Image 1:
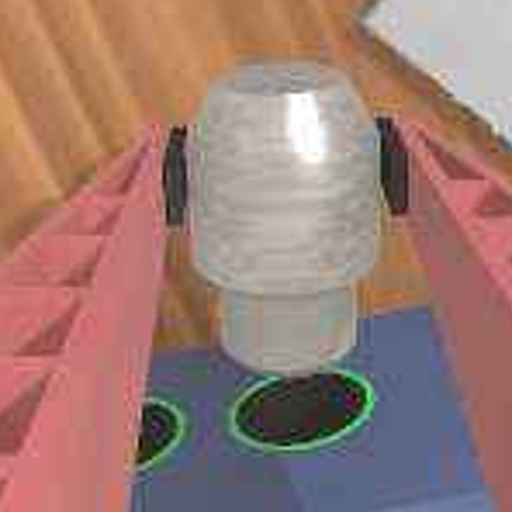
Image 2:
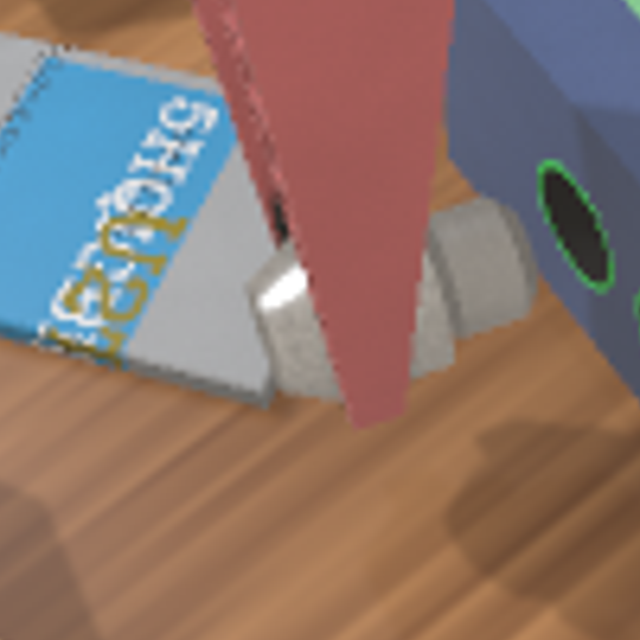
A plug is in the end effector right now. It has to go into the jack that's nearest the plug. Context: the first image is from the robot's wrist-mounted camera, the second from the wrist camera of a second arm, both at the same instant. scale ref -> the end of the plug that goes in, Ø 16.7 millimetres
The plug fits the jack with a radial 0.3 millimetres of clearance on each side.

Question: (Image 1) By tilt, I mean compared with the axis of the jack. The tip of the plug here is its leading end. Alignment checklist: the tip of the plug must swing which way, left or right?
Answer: right

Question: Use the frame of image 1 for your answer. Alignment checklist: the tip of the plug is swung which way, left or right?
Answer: left

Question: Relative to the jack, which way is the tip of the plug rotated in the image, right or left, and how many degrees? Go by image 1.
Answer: Left, 9 degrees
